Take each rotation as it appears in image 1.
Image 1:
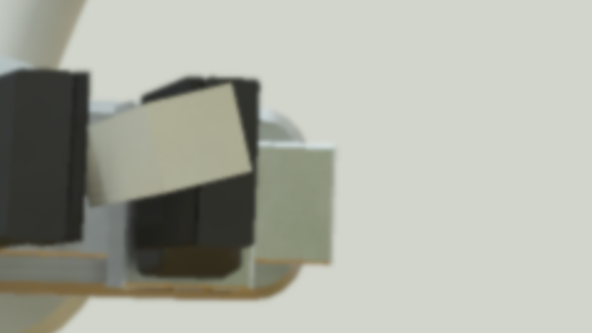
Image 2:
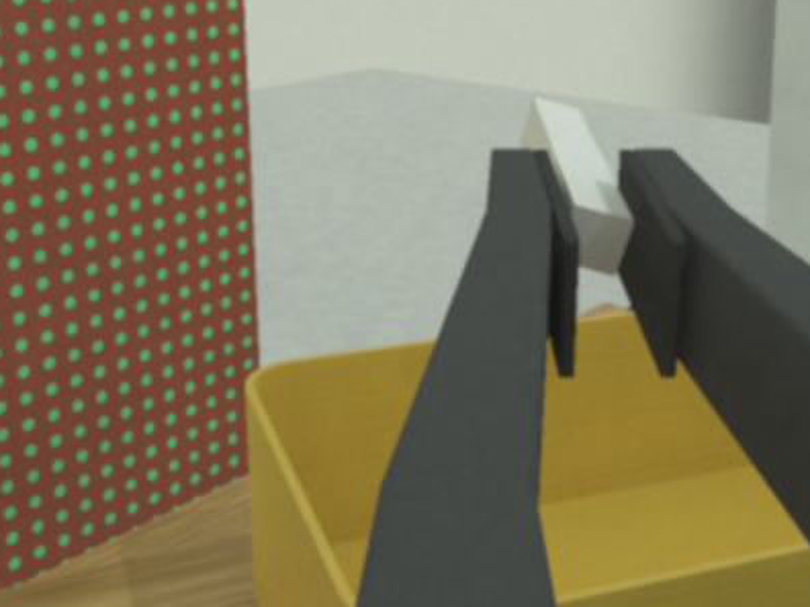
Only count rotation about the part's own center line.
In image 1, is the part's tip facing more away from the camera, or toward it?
toward

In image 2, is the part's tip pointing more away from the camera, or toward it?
away

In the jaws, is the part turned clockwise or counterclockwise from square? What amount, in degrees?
counterclockwise, 15.8°
